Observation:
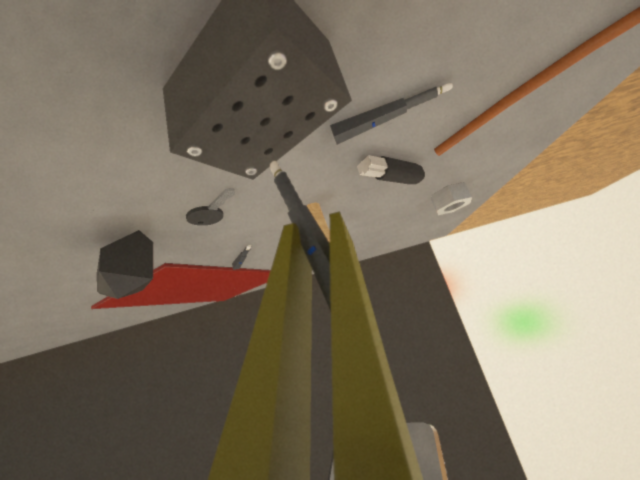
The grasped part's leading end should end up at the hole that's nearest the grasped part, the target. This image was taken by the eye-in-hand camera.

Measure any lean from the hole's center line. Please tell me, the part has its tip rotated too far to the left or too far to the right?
Too far to the left.
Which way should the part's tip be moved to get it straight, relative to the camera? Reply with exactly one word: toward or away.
toward
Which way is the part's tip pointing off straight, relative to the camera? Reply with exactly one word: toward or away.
away
